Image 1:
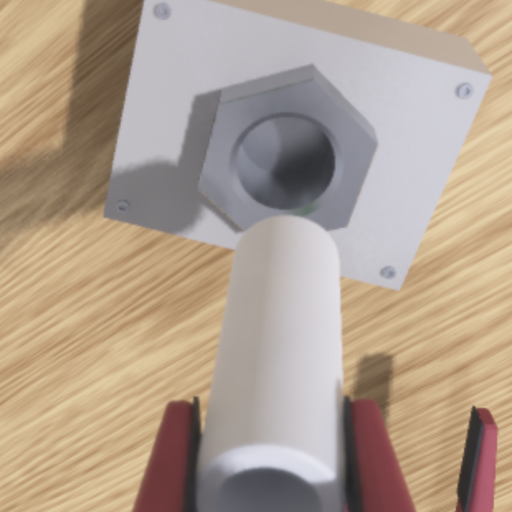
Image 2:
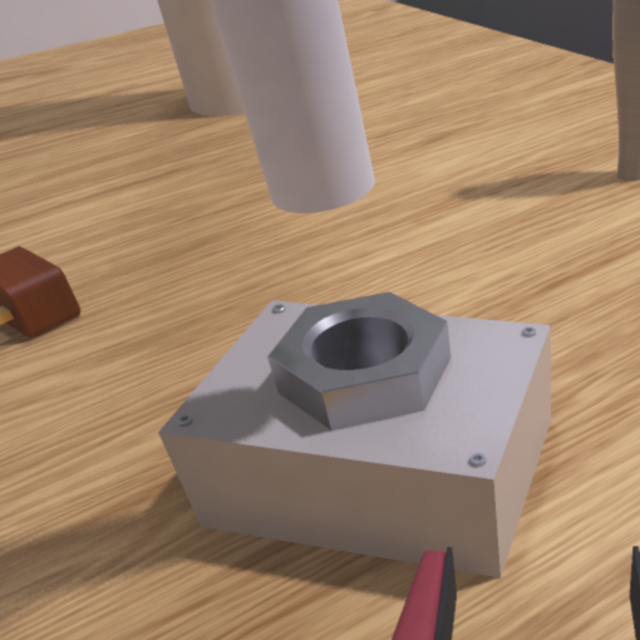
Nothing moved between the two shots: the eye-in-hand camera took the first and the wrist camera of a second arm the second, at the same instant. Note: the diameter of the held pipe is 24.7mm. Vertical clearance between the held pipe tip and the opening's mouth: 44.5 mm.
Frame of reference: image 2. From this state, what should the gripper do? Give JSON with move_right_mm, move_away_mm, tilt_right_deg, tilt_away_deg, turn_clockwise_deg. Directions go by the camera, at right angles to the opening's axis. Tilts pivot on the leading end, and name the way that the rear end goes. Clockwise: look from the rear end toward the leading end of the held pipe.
{"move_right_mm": 1.3, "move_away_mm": 5.0, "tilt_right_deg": 3, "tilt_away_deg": 0, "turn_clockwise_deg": 0}
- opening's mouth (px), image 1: (285, 167)
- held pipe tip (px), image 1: (285, 262)
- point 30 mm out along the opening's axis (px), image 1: (286, 215)
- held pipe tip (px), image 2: (323, 188)
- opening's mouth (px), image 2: (358, 337)
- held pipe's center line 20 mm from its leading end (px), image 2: (300, 99)
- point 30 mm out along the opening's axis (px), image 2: (338, 236)
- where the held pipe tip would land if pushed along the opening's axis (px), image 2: (355, 347)
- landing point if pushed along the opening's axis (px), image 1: (284, 184)
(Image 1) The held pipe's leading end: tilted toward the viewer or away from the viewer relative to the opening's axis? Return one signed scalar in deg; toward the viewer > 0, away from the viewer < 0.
1
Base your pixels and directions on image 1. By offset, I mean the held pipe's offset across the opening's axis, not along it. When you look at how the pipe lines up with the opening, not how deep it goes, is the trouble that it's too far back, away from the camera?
Yes
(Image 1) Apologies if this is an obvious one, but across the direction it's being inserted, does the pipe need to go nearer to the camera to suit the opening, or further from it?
nearer
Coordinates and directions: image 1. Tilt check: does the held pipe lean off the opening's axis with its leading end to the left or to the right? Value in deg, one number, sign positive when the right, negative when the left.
2
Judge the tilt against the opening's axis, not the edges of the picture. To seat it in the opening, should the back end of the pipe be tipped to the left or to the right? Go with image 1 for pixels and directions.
right
